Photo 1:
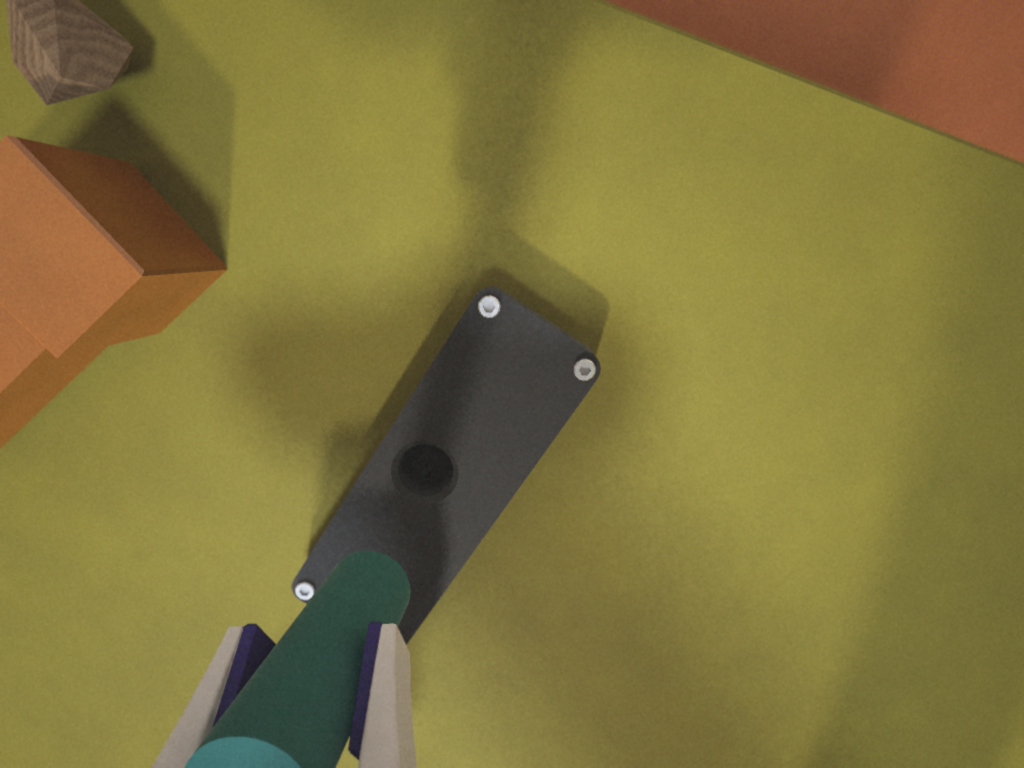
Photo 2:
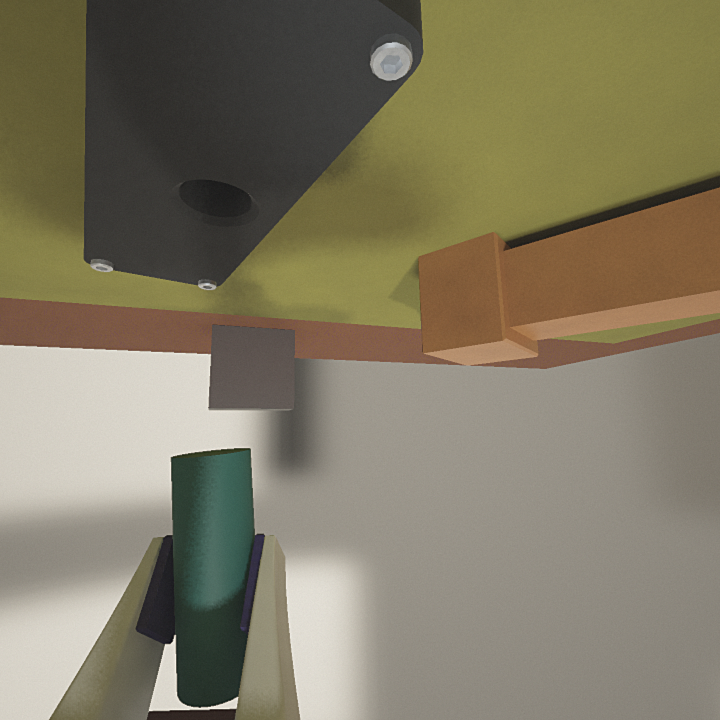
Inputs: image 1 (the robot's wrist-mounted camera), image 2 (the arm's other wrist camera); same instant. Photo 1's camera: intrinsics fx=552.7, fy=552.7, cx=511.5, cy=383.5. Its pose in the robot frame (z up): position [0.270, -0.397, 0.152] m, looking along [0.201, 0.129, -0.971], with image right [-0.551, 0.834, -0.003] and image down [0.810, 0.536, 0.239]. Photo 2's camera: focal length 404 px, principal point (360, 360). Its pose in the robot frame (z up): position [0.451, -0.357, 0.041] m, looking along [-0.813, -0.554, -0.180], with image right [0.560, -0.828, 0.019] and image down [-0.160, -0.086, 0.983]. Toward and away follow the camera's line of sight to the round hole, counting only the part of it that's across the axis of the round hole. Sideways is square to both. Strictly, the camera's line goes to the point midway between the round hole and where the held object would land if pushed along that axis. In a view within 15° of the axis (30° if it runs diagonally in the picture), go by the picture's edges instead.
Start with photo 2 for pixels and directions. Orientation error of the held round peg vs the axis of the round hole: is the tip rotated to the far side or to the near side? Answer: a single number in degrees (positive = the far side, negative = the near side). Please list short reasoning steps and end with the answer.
Tip at (212, 452)
50 mm back along its center line: (220, 677)
If it were straight, that would be at (201, 686)
The difference has a component of 4.5 px to the far side
At about 2.51 px/mm, that's 4.5 / 2.51 = 1.8 mm
Its back end leans asin(1.8 / 50) = 2° that way, so its tip points to the near side
So: -2
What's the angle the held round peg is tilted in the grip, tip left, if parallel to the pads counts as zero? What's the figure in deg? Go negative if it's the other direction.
+4
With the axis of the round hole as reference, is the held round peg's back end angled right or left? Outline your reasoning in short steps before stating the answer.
Tip at (212, 452)
50 mm back along its center line: (220, 677)
If it were straight, that would be at (201, 686)
The difference has a component of 19.8 px right
At about 4.89 px/mm, that's 19.8 / 4.89 = 4.0 mm
Its back end leans asin(4.0 / 50) = 5° that way, so its tip points left
So: Right
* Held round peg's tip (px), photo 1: (369, 588)
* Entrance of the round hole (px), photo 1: (424, 472)
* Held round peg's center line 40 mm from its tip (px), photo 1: (284, 734)
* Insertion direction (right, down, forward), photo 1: [0.00, -0.24, 0.97]
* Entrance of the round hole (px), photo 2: (216, 205)
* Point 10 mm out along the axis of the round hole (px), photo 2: (214, 240)
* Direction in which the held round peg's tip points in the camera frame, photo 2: [-0.08, -0.99, 0.12]
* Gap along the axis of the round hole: 65.1 mm
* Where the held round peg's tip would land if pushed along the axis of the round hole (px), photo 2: (223, 205)
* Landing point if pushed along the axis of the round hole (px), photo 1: (419, 472)
